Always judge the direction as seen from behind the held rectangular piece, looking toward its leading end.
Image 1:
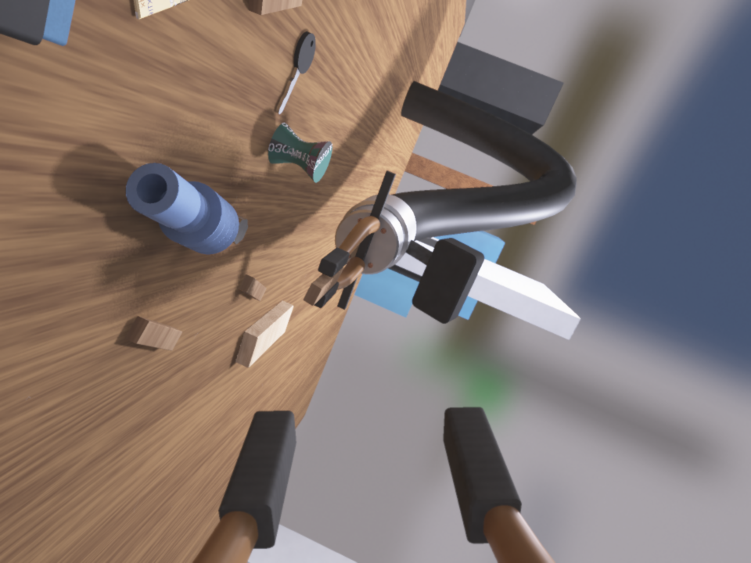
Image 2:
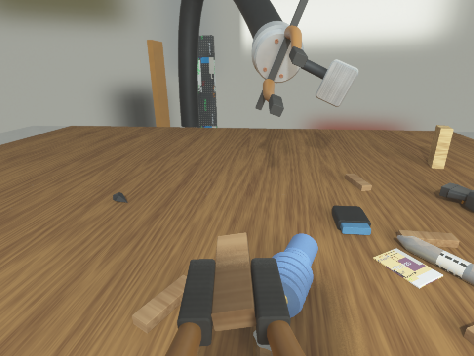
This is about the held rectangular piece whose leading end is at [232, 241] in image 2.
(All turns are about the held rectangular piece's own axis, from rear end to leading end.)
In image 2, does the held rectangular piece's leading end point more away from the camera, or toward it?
away
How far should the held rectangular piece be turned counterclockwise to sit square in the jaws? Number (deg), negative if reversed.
-8
